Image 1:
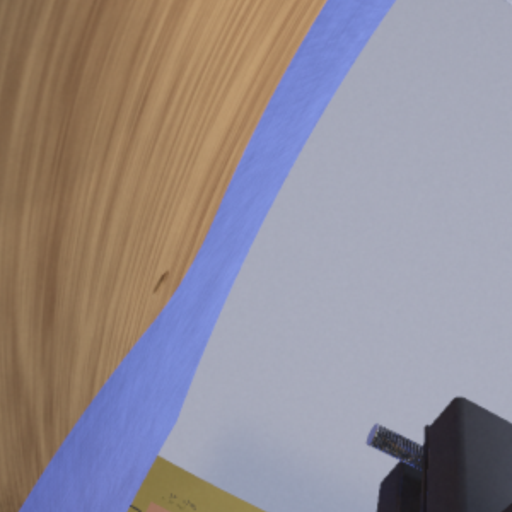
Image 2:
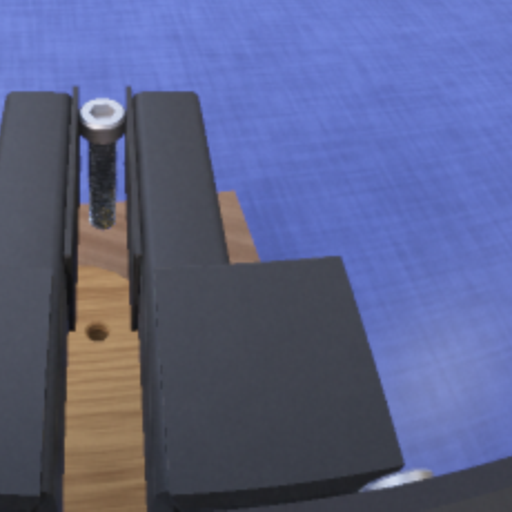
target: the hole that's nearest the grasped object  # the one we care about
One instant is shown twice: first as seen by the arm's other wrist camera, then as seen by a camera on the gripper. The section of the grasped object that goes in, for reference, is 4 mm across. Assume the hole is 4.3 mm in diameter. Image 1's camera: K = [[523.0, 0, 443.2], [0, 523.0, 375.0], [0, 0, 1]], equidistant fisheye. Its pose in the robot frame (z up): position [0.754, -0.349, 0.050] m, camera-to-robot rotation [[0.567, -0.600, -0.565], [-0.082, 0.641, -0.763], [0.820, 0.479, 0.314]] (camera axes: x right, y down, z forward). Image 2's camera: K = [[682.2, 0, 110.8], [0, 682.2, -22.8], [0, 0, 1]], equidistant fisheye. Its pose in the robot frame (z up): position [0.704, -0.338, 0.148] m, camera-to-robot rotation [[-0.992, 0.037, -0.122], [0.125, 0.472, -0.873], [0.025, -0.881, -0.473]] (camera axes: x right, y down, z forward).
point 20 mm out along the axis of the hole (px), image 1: [264, 344]
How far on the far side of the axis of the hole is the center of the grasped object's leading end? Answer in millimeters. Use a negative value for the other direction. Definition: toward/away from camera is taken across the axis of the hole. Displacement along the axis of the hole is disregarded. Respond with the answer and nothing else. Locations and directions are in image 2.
-7
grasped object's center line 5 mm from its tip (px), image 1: [398, 447]
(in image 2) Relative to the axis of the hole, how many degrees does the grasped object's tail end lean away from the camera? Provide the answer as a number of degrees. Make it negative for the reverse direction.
+1
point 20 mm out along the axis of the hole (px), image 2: [99, 272]
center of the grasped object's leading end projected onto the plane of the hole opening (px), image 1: [140, 304]
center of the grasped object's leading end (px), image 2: [102, 220]
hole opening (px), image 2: [97, 331]
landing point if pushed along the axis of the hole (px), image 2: [99, 359]
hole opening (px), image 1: [160, 284]
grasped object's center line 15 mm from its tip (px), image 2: [102, 145]
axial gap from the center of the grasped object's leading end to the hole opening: 42 mm
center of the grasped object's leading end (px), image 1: [371, 433]
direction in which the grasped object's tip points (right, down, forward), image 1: [-0.83, -0.46, -0.32]
